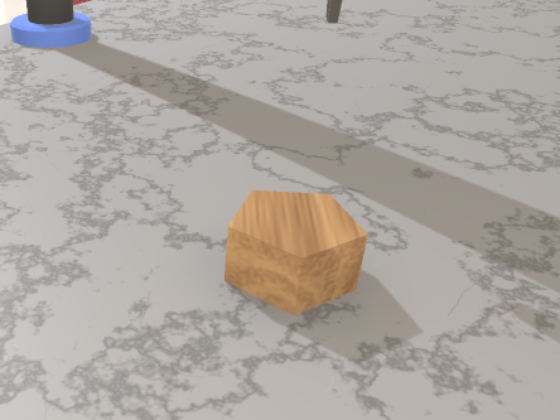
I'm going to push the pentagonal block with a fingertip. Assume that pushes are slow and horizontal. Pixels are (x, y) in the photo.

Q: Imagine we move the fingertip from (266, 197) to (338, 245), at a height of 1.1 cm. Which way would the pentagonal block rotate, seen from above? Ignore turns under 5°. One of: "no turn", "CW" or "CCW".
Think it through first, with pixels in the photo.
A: In the photo, it goes mostly right.
The center of mass is at (291, 246). Projected to the push's height, it's at (290, 254).
The push's line passes above the center of mass.
Pushing right, above the center of mass, turns it clockwise.
Answer: CW
